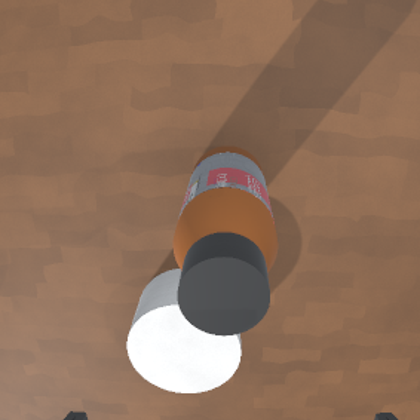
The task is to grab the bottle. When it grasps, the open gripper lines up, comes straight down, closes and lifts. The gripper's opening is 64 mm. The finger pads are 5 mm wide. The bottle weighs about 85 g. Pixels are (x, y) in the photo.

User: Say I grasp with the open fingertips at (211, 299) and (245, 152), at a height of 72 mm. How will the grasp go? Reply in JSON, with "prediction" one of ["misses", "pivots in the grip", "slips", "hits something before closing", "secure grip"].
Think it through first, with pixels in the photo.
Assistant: Way in: clear.
The fingers overlap it by 45 mm from their tips.
Width at the pads: 38 mm
Once gripped, the pads press on it head-on.
Weight: about 85 g
Center of mass: (226, 217), 0 mm horizontally from the middle of where it's gripped
The pads can hold that.
Answer: {"prediction": "secure grip"}
